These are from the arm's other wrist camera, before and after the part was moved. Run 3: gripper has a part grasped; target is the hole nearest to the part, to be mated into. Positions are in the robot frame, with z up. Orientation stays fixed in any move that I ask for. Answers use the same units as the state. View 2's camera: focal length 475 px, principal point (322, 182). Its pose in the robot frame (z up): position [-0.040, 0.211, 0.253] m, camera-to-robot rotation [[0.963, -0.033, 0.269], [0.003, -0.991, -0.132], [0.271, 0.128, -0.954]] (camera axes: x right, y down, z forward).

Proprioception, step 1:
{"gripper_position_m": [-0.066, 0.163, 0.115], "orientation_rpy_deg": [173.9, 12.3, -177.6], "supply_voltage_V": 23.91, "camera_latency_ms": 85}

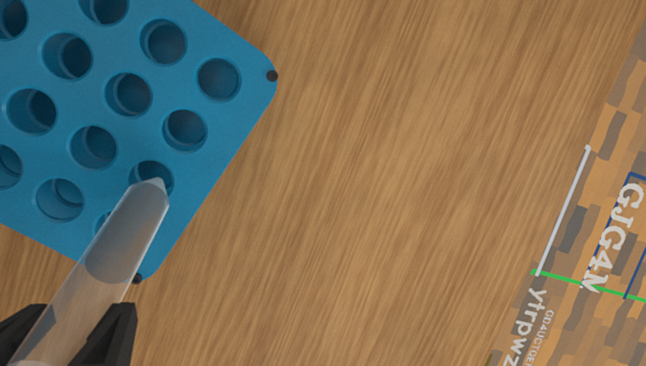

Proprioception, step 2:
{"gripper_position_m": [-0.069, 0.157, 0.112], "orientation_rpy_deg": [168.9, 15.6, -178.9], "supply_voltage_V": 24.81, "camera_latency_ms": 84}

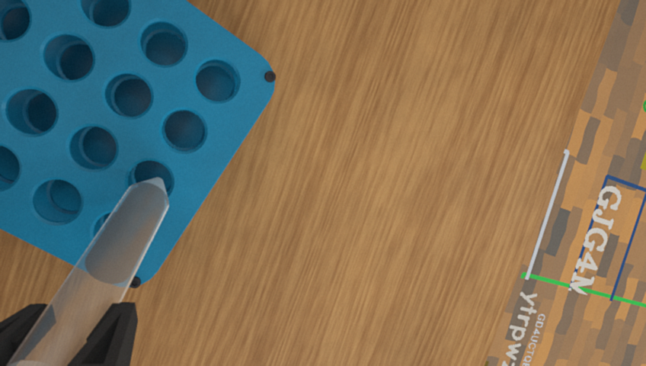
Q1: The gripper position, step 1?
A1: [-0.066, 0.163, 0.115]
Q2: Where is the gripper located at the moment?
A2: [-0.069, 0.157, 0.112]
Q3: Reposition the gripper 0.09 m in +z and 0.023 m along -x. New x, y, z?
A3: [-0.092, 0.157, 0.202]
